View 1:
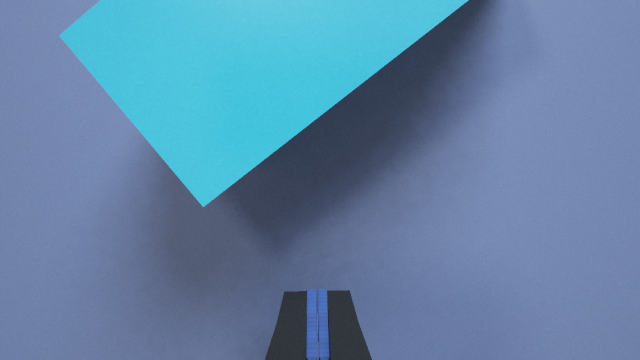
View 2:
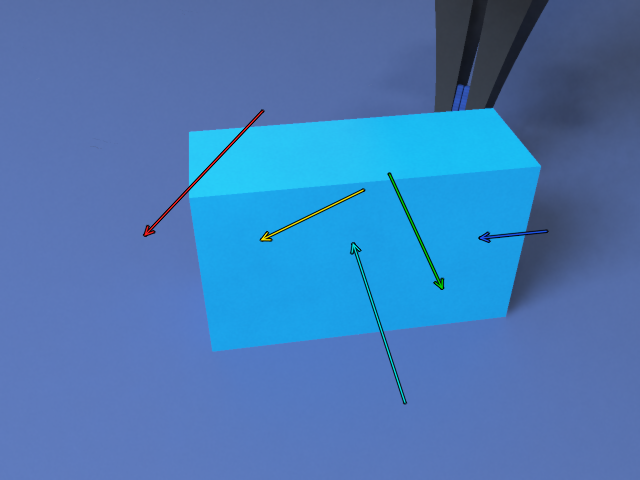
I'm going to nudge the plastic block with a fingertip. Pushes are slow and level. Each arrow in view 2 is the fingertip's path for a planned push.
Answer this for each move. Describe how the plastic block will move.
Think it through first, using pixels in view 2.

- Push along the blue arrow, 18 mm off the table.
Center of mass: (354, 228)
Path: (546, 231) to (480, 238)
The line of the push goes through the center of mass.
That leaves almost no lever to turn it.
Answer: It slides along with almost no turn.
